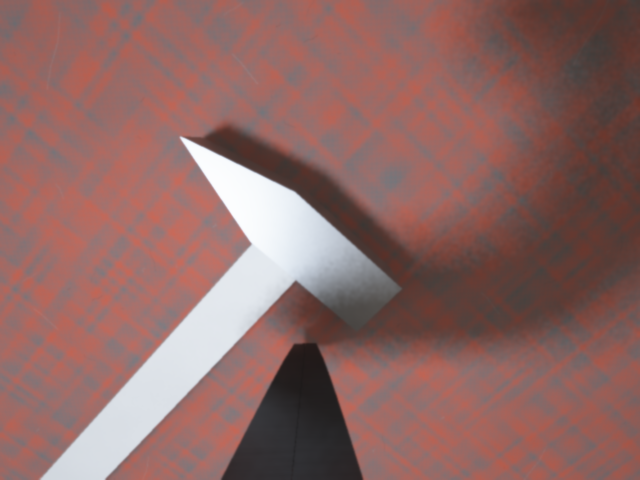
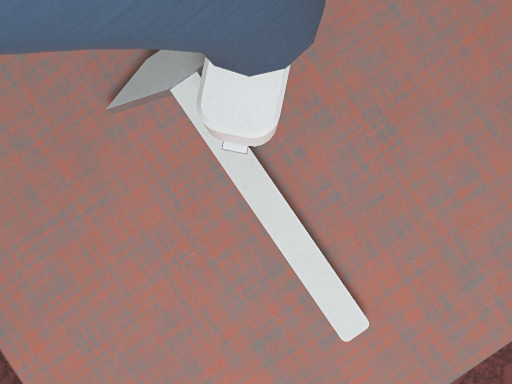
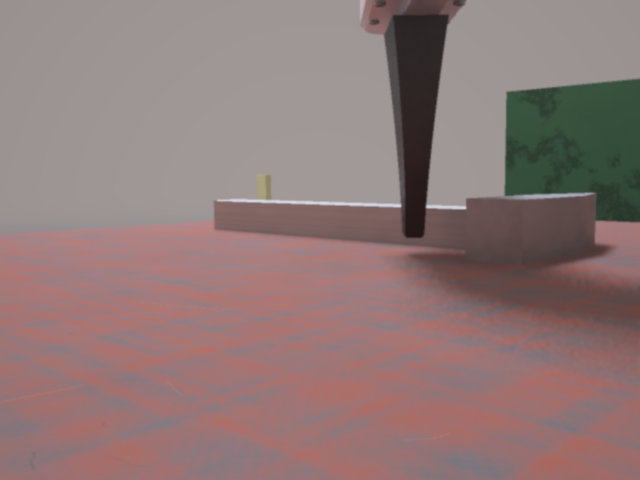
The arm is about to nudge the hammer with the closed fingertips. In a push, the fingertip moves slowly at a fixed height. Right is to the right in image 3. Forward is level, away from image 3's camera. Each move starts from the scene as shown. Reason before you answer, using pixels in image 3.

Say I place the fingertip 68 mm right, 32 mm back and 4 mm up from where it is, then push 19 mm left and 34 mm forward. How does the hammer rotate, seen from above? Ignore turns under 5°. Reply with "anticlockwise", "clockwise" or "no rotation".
Center of mass: (509, 224)
Path: (594, 233) to (522, 227)
The line of the push goes through the center of mass.
That leaves almost no lever to turn it.
Answer: no rotation

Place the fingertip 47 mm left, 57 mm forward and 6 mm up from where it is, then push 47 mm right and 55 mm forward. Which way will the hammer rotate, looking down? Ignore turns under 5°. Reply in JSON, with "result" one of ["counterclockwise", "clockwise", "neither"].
Center of mass: (509, 224)
Path: (309, 217) to (387, 211)
Looking along the push, its line passes 102 mm left of the center of mass.
Pushing on the left turns it clockwise.
Answer: {"result": "clockwise"}

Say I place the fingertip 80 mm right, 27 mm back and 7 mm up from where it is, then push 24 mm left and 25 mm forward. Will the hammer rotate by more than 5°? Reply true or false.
Center of mass: (509, 224)
Path: (617, 224) to (538, 220)
The line of the push goes through the center of mass.
That leaves almost no lever to turn it.
Answer: false
